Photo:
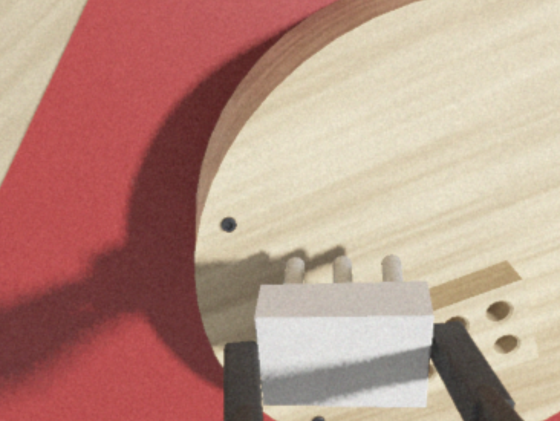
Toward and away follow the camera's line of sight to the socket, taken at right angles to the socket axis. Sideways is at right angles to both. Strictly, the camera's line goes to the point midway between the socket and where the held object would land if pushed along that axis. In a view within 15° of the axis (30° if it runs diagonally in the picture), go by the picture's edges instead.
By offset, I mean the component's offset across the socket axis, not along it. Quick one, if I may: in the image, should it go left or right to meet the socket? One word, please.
right

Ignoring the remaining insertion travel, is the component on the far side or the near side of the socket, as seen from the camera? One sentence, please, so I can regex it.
It is on the near side.

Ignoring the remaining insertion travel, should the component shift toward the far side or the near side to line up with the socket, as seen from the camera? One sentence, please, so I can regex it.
It should shift toward the far side.

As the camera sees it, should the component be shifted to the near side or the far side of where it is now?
the far side

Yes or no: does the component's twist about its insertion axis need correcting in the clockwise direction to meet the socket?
No

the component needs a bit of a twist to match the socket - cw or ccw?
ccw

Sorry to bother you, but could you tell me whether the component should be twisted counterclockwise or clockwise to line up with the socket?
Counterclockwise

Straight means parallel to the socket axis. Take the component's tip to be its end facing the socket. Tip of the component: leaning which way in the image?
Right

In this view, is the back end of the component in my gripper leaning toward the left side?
Yes
